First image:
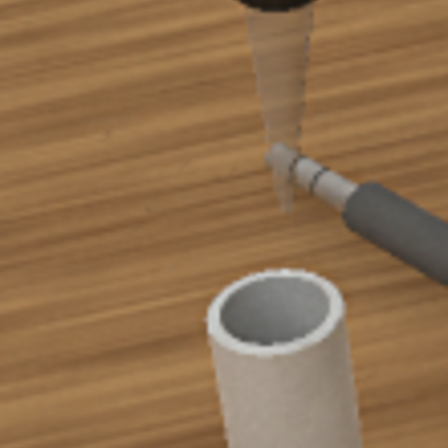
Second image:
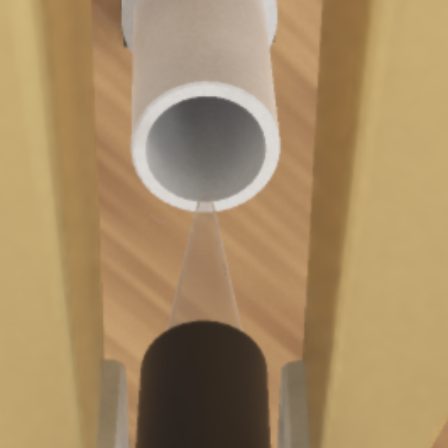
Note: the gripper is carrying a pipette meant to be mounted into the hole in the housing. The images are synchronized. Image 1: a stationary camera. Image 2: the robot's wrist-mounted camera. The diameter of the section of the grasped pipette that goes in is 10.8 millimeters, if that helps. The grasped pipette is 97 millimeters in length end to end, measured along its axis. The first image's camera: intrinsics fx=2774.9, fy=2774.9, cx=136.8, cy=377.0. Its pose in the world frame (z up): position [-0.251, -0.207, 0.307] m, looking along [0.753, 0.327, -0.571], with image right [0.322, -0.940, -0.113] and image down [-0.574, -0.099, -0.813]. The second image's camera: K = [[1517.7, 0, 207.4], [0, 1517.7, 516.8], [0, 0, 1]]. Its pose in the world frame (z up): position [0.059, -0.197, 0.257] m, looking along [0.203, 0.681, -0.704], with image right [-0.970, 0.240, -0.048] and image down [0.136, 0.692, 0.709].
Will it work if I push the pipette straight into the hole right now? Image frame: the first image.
Not yet. Swing the pipette's tail end 5° left, pivoting on its tip. Shift the pipette 4.2 mm left. Then slide it straight in.
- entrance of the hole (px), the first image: (274, 310)
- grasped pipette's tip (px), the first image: (286, 209)
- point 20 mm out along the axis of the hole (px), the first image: (259, 209)
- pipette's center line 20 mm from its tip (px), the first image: (282, 102)
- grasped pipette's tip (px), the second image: (205, 202)
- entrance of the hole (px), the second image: (205, 150)
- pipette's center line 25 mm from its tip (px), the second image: (204, 300)
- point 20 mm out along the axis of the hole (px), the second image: (209, 227)
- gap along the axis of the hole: 20.8 mm
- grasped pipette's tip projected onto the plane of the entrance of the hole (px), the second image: (201, 122)
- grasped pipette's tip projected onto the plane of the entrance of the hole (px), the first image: (301, 314)
